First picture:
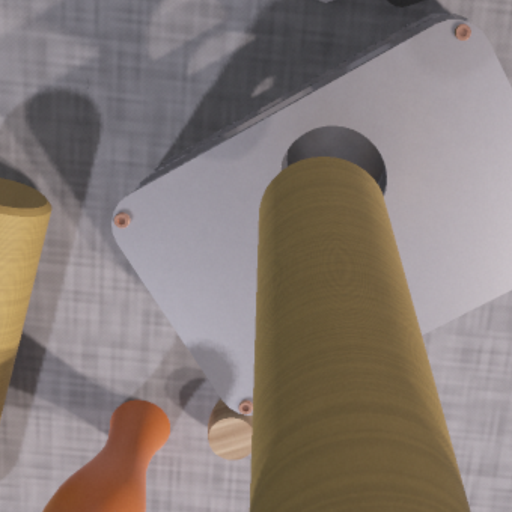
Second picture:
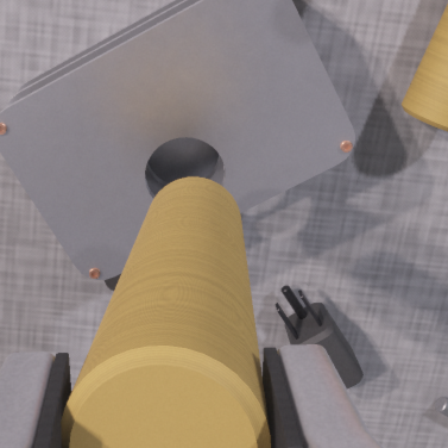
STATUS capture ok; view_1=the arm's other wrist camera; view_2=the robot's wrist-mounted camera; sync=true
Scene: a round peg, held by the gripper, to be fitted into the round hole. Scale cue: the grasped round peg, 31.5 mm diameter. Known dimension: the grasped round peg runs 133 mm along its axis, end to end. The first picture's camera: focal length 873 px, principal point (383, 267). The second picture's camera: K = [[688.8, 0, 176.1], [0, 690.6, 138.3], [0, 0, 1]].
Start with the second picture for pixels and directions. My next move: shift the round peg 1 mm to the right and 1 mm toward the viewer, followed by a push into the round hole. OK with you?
No. That move goes the wrong way. Tilt the round peg's tail end 4° to the right and 11° away from the viewer, pivoting on its tip. Shift the round peg 1 mm to the left and 1 mm toward the viewer. Then push it straight in.
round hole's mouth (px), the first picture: (333, 179)
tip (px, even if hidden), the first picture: (322, 213)
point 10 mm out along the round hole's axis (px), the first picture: (332, 187)
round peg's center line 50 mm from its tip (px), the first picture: (335, 318)
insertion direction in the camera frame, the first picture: [-0.03, -0.32, 0.95]
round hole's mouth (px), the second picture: (185, 175)
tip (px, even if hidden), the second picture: (194, 221)
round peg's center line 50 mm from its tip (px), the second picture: (187, 269)
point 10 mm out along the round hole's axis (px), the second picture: (186, 185)
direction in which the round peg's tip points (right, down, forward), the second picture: [0.06, -0.13, 0.99]
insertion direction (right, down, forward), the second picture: [-0.03, -0.30, 0.95]
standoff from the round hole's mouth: 41 mm
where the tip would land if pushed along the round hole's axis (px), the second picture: (189, 177)
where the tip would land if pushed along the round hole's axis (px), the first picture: (328, 177)
